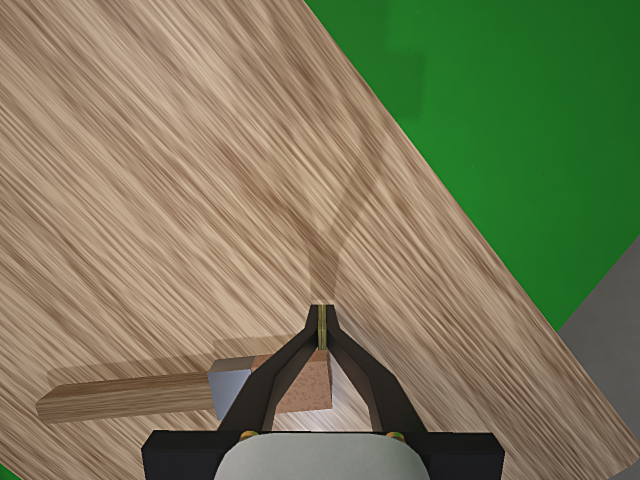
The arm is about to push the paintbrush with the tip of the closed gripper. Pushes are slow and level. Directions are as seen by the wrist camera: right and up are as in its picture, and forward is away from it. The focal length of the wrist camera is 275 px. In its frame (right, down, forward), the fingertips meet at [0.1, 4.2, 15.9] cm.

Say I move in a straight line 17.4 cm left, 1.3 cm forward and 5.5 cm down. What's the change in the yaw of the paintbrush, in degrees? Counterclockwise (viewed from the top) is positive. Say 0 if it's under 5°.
0

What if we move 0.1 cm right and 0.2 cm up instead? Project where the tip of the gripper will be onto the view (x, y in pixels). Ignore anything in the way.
[324, 310]

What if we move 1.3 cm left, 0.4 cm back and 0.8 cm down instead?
[299, 328]
